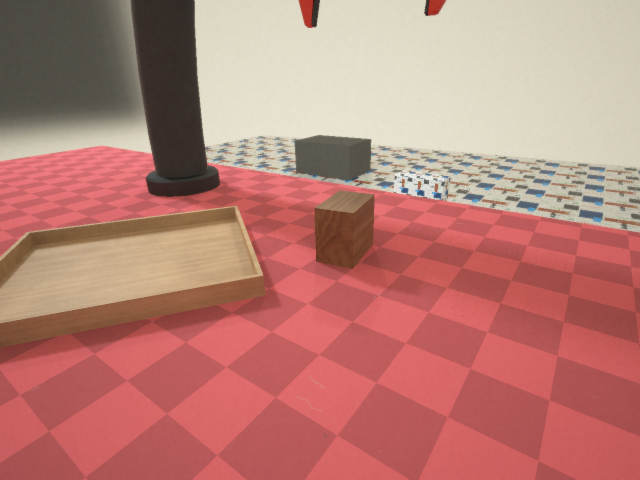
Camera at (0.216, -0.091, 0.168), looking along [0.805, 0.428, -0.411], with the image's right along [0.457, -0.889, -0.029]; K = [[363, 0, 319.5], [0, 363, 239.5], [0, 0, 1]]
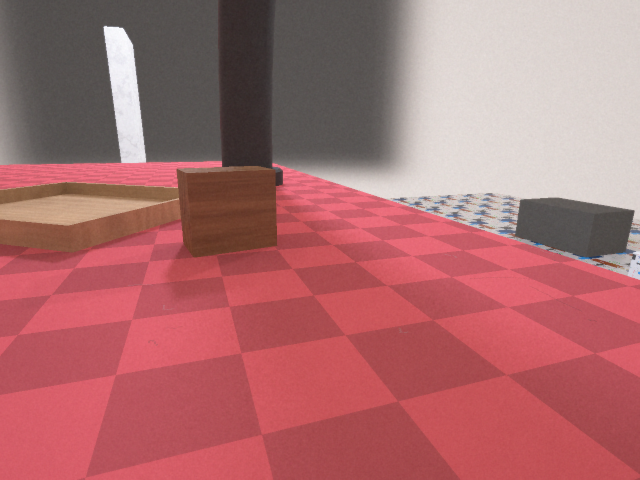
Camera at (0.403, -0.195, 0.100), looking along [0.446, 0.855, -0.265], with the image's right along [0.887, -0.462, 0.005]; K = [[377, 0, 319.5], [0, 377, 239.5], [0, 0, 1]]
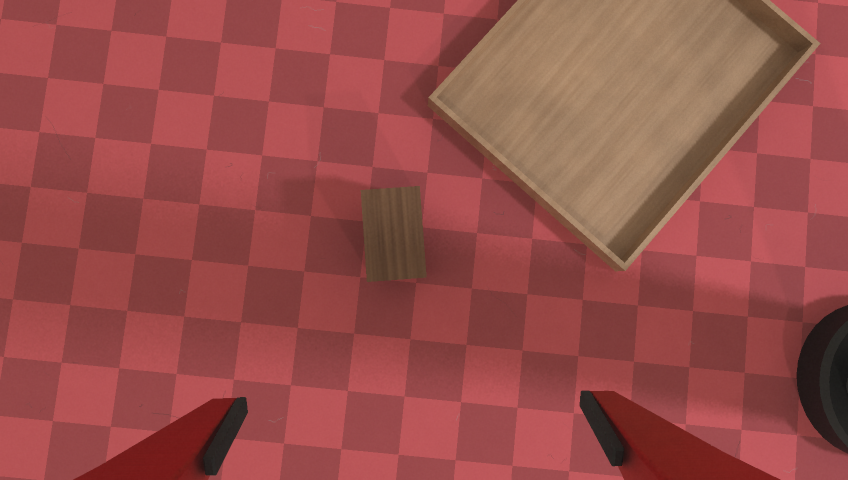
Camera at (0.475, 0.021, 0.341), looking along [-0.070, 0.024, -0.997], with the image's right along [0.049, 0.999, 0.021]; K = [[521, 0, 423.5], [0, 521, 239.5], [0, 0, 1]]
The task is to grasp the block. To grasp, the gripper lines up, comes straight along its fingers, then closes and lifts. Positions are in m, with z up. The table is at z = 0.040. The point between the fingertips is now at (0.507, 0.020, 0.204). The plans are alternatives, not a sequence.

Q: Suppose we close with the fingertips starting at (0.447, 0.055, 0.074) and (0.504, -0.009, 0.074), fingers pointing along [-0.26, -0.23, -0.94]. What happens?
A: A finger catches its edge, and pushes it aside.

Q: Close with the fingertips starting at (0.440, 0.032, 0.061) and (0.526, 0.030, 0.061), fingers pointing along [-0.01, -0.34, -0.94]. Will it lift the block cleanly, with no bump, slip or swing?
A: No.

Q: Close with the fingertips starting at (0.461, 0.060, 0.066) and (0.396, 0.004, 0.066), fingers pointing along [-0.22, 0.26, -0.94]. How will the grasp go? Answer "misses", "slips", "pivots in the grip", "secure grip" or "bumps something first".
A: slips

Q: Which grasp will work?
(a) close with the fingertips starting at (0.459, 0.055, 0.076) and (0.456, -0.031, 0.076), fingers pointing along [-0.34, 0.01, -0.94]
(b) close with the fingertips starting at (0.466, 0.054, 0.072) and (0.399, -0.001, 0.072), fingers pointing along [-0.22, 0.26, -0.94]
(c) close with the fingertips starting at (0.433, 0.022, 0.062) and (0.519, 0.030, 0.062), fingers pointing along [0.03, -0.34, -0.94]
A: (a)

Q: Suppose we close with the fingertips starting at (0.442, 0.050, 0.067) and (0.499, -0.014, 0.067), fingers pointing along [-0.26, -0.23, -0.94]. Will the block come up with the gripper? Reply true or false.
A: false
